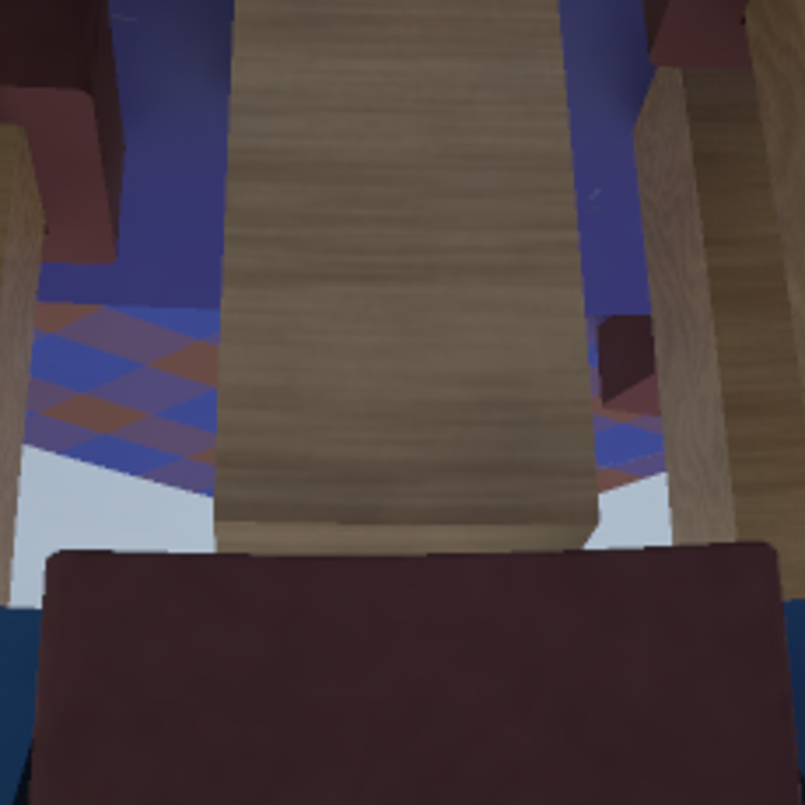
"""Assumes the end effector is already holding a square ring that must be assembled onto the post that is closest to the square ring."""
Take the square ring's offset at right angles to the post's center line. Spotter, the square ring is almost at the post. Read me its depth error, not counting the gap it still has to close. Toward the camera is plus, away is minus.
+3.7 mm
